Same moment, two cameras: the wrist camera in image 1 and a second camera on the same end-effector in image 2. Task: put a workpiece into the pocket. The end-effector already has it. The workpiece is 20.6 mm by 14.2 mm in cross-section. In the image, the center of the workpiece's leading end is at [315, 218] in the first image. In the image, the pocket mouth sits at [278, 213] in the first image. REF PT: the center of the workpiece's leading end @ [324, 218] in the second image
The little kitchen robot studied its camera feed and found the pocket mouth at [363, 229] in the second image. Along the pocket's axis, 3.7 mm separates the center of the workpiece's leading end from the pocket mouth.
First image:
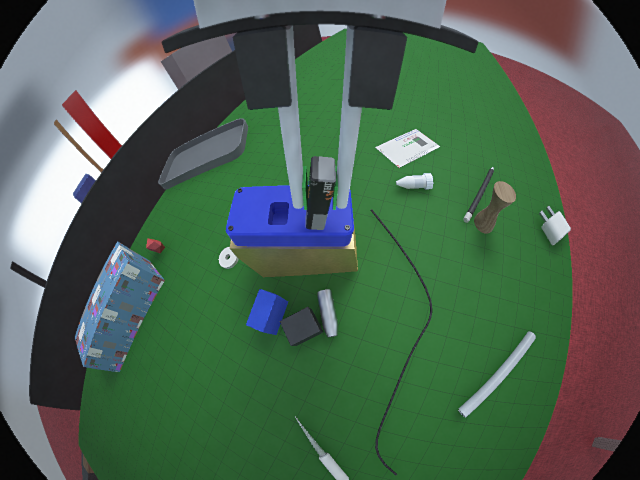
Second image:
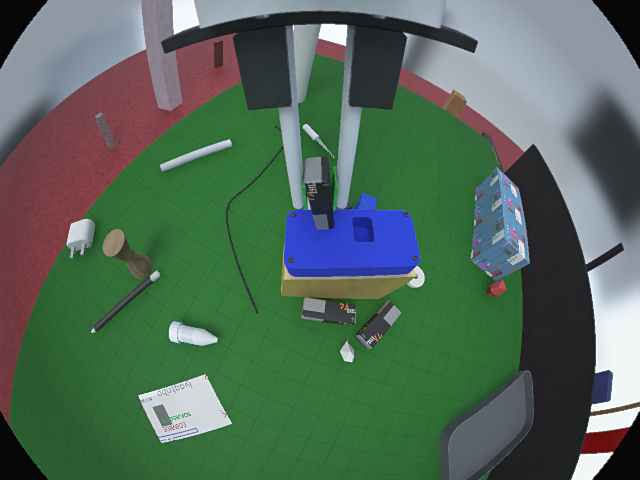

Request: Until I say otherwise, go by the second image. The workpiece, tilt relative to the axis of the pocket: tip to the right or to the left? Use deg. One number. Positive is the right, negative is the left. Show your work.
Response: Tip at [324, 218]
50 mm back along its center line: [317, 171]
If it were straight, that would be at [326, 170]
The difference has a component of 9.0 px to the left
At about 1.74 px/mm, that's 9.0 / 1.74 = 5.2 mm
Its tail end leans asin(5.2 / 50) = 6° that way, so its tip points to the right
Answer: 6
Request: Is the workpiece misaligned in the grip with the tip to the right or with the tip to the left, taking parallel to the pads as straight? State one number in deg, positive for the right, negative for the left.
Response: 6
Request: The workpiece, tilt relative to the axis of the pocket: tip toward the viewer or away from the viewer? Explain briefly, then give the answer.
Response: Tip at [324, 218]
50 mm back along its center line: [317, 171]
If it were straight, that would be at [326, 170]
The difference has a component of 1.8 px toward the viewer
At about 1.24 px/mm, that's 1.8 / 1.24 = 1.5 mm
Its tail end leans asin(1.5 / 50) = 2° that way, so its tip points away from the viewer
Answer: away
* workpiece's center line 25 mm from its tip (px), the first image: [318, 197]
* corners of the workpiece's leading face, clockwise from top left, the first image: [307, 207], [323, 208], [323, 229], [306, 228]
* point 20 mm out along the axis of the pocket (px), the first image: [274, 197]
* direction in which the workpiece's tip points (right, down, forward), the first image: [-0.11, 0.47, 0.88]
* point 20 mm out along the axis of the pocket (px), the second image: [368, 214]
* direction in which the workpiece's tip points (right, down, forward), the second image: [0.11, 0.45, 0.88]
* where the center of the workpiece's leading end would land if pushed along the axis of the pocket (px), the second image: [324, 220]
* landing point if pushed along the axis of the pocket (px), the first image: [315, 221]
